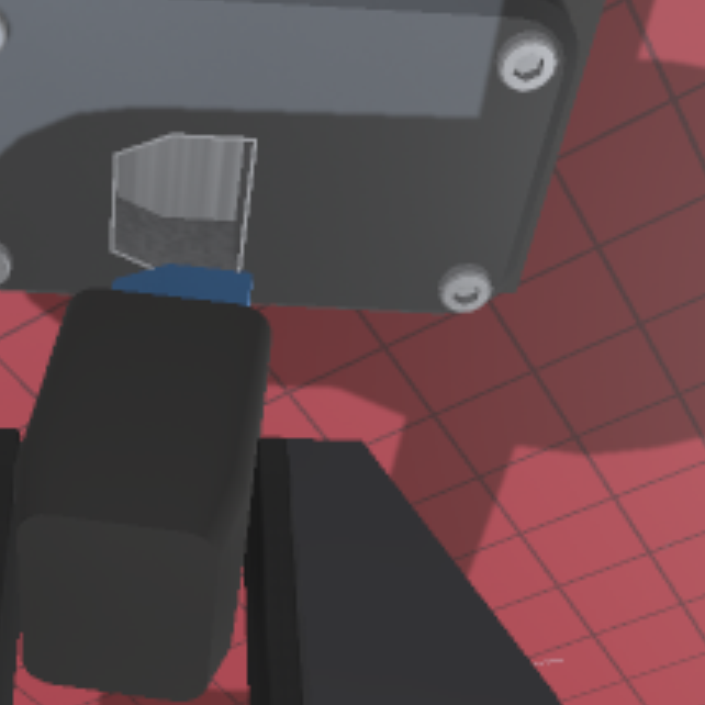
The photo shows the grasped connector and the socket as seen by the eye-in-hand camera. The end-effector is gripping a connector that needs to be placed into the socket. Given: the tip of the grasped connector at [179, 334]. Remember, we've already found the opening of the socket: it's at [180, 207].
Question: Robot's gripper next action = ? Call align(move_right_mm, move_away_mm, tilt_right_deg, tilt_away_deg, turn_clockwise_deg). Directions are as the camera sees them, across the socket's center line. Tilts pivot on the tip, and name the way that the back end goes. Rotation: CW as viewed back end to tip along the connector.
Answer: align(0.0, -0.9, 8, 5, 2)
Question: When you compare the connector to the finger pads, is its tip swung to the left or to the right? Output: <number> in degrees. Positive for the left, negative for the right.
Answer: -8
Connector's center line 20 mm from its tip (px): [148, 470]
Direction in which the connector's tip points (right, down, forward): [0.15, -0.69, 0.70]
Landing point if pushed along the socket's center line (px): [180, 214]
